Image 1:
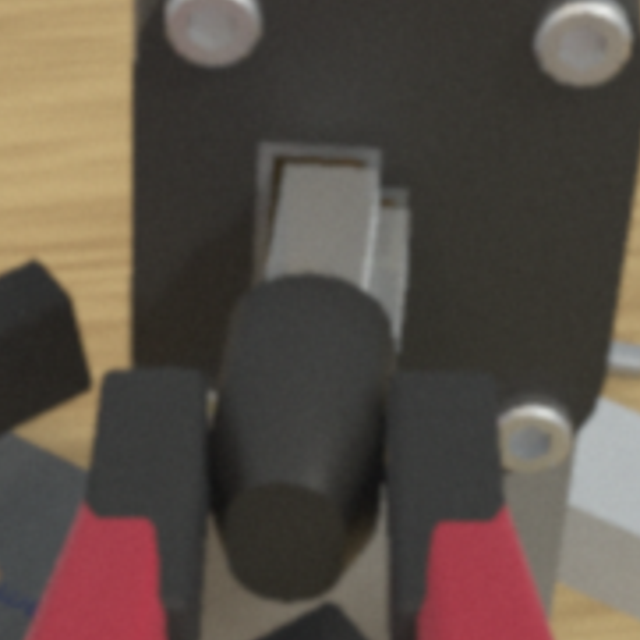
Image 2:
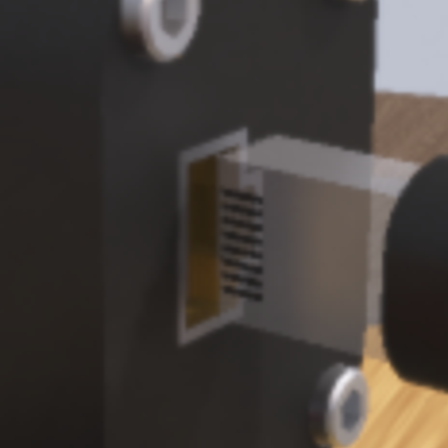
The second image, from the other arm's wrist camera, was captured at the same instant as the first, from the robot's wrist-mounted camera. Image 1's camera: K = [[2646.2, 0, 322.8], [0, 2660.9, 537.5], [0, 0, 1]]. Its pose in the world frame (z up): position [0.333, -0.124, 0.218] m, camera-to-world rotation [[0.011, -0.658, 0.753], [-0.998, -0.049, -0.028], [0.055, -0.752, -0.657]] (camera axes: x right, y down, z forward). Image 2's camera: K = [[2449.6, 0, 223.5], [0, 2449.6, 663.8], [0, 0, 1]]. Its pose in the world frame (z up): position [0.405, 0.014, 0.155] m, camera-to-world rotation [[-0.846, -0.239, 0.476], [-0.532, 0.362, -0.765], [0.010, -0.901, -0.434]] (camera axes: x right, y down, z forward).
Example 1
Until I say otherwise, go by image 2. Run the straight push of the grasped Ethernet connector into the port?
No. Swing the grasped Ethernet connector's back end 2 degrees up in the image and 4 degrees farther from the camera, pivoting on its tip. Roll it 3 degrees clockwise, as seen from its back end. Shift the grasped Ethernet connector 1.1 mm down in the image and 0.9 mm closer to the camera. Then slide it straight in.
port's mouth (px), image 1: [315, 225]
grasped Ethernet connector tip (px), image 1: [332, 232]
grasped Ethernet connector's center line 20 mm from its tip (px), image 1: [305, 406]
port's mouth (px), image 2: [212, 237]
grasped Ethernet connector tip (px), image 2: [244, 226]
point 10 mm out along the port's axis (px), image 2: [336, 259]
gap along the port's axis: 1.9 mm
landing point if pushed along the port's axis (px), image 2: [221, 222]
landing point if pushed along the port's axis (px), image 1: [332, 217]
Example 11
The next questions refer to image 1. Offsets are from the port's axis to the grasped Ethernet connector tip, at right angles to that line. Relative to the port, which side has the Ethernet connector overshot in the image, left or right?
Right
